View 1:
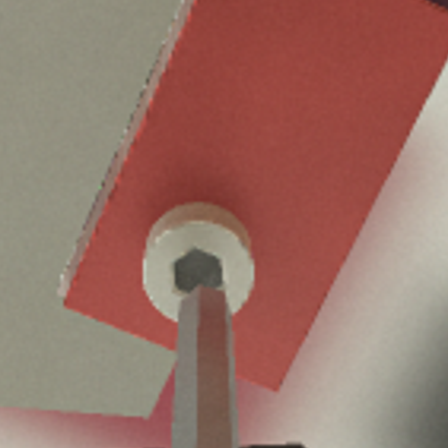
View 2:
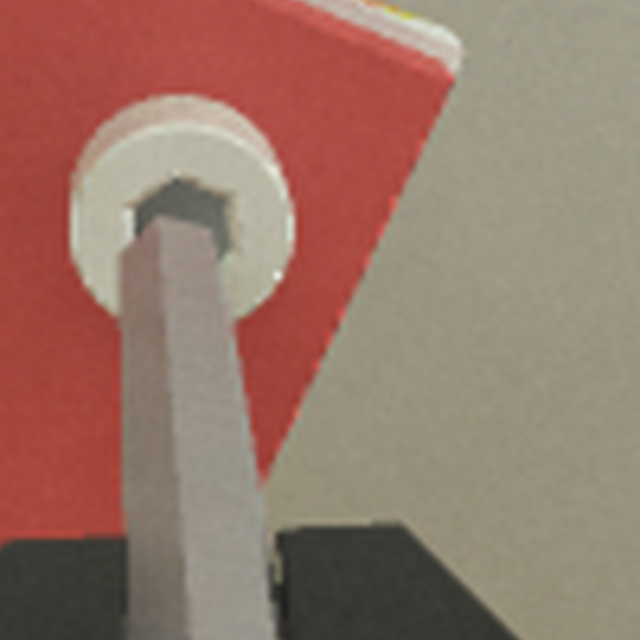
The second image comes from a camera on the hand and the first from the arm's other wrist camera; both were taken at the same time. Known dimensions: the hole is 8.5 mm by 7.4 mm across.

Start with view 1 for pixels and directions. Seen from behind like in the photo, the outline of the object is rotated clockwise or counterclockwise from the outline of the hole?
counterclockwise

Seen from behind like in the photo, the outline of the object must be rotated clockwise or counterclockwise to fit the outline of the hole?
clockwise

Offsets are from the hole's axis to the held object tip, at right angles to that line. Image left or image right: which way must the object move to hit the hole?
Image left

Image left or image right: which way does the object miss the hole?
Image right

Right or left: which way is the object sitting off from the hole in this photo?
right

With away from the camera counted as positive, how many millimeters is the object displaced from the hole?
1 mm

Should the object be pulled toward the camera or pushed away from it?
pulled

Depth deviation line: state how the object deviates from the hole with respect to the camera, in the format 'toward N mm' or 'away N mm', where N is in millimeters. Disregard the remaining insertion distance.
away 1 mm
